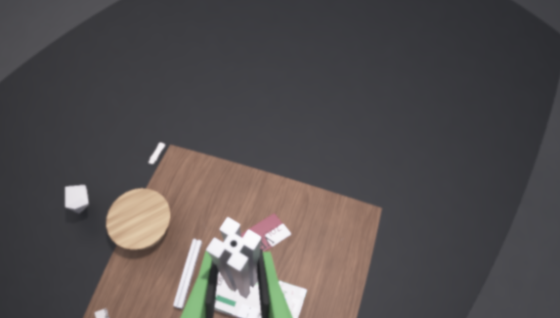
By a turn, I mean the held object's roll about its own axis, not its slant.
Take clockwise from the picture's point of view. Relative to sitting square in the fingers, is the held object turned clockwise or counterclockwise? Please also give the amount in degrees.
clockwise, 31.2 degrees
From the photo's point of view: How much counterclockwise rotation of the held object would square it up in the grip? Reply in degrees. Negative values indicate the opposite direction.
31.2
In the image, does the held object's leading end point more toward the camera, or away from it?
away
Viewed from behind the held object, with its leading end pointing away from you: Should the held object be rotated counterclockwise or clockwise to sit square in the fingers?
counterclockwise
